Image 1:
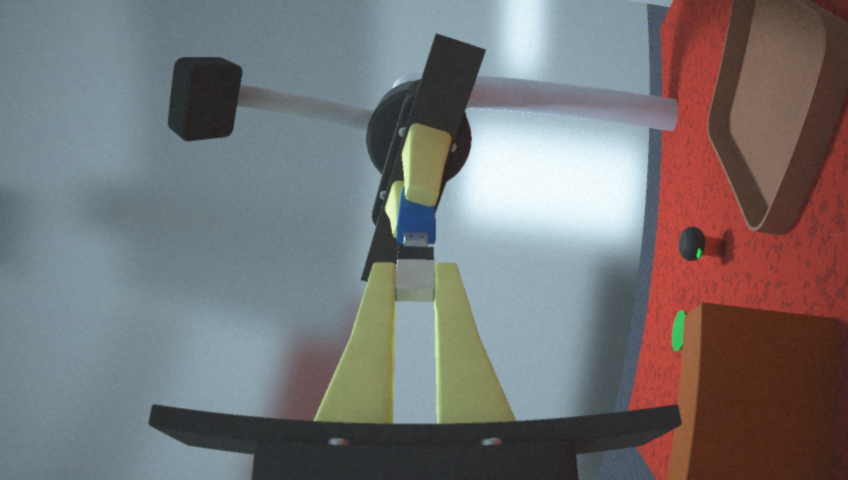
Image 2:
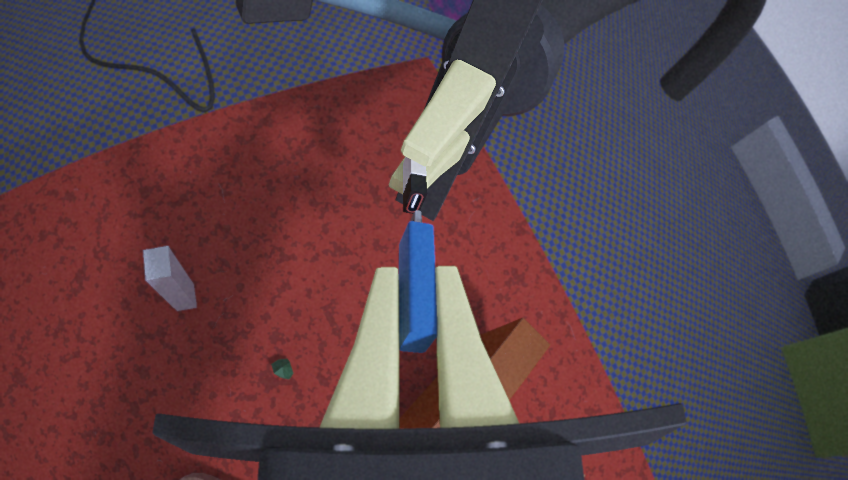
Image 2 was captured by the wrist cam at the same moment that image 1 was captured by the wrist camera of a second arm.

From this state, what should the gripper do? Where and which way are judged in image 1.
It's lined up and straight, so guide it straight in.
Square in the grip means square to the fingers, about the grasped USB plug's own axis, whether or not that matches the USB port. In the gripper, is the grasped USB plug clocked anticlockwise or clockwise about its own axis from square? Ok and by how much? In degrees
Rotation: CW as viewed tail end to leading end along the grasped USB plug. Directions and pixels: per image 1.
16° clockwise
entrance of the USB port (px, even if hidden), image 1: (416, 253)
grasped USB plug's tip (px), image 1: (415, 244)
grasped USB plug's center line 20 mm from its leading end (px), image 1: (416, 219)
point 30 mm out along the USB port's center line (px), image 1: (417, 216)
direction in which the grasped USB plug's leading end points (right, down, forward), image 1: [-0.02, 0.46, -0.89]
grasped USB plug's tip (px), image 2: (415, 217)
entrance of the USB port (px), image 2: (414, 202)
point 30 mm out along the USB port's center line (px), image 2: (416, 278)
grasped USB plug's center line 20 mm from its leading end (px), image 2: (416, 269)
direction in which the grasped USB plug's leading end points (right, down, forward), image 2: [-0.02, -0.80, 0.60]
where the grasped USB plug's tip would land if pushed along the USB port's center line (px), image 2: (414, 202)
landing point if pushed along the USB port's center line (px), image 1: (415, 253)
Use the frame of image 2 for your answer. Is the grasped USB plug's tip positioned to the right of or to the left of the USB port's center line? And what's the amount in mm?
0 mm
